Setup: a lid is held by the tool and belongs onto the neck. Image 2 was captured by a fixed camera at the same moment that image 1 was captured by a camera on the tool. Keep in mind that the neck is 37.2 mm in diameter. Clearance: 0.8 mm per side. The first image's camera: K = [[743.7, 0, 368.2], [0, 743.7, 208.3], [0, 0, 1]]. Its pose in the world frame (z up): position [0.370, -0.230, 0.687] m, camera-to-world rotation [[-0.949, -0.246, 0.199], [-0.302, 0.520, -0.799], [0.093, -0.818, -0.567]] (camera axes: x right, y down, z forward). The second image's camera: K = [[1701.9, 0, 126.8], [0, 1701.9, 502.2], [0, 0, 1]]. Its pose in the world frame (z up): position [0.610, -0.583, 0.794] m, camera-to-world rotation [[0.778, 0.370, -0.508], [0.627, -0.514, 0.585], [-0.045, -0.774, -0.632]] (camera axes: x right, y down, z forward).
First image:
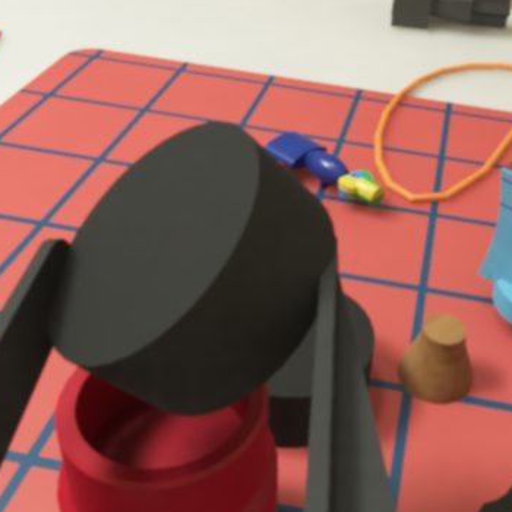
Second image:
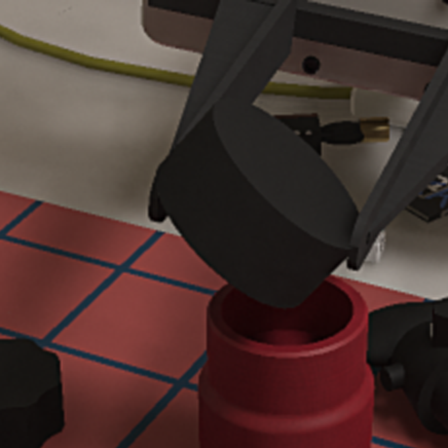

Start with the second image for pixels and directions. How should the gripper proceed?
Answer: Tilt the lid's back end 41° left, pivoting on its leading end. Move the lid 12.7 mm right and 1.7 mm farther from the camera. Then push it straight on.
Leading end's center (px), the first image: (232, 293)
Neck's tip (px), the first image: (164, 396)
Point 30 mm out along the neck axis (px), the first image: (152, 267)
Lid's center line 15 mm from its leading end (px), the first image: (170, 248)
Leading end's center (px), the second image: (230, 233)
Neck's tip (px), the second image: (287, 308)
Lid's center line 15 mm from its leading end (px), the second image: (275, 187)
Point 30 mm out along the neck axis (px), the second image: (289, 192)
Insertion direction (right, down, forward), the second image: [0.05, 0.77, 0.63]
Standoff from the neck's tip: 20.9 mm
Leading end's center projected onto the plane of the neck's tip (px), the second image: (231, 313)
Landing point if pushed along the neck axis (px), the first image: (233, 377)
